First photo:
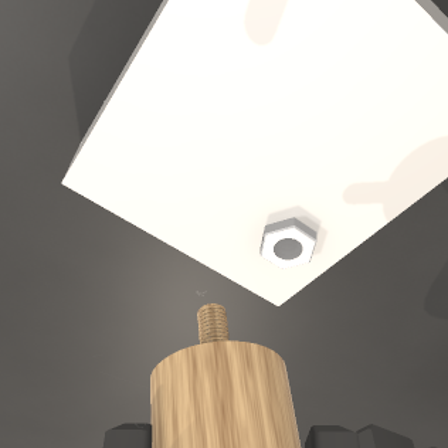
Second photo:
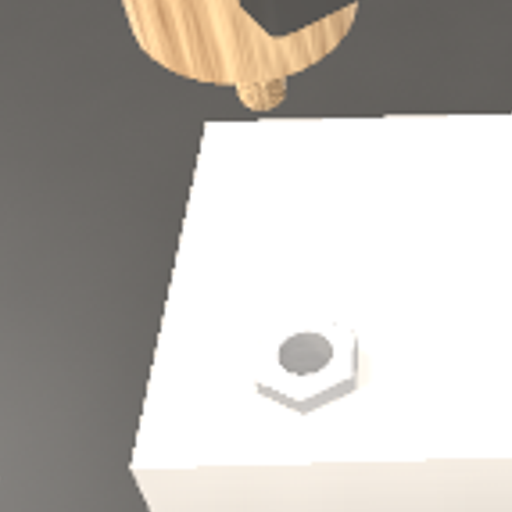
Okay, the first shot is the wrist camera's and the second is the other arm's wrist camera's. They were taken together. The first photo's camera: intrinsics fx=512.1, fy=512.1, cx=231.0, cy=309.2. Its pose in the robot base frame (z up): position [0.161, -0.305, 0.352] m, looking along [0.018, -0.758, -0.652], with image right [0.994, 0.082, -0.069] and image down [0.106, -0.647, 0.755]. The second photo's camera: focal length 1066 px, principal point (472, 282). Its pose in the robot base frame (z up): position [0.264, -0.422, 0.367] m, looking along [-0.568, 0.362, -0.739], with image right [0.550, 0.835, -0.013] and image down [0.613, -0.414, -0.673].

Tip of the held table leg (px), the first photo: (211, 311)
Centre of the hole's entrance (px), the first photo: (288, 249)
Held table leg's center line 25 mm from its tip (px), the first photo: (223, 424)
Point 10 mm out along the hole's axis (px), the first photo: (288, 277)
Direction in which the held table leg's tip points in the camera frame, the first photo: [-0.11, -0.80, 0.59]
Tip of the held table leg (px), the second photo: (262, 93)
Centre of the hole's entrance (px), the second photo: (305, 353)
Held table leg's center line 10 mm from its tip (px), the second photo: (251, 35)
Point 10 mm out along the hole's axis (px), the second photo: (295, 304)
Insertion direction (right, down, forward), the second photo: [0.01, 0.67, 0.74]
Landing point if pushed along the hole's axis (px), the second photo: (294, 255)
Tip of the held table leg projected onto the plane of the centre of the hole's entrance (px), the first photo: (222, 220)
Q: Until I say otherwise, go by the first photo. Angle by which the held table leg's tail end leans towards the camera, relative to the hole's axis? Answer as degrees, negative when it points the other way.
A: -4
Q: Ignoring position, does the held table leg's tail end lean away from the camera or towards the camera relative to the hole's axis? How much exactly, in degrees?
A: Away, 4 degrees
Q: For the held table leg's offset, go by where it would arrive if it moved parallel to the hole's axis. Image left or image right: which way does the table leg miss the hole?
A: Image left
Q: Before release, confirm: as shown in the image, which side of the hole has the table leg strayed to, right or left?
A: Left
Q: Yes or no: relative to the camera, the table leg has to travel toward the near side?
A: No
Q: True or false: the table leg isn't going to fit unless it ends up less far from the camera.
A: False
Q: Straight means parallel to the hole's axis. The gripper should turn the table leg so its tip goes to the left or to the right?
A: So the tip goes to the right.
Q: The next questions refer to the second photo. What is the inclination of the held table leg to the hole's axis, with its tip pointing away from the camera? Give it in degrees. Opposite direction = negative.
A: 11
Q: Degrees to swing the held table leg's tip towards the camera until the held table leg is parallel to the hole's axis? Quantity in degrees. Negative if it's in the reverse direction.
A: 11
